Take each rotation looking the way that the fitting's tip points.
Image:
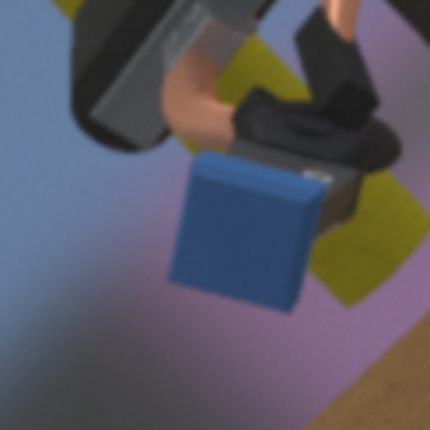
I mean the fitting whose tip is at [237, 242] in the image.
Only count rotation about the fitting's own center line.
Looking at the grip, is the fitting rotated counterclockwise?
No
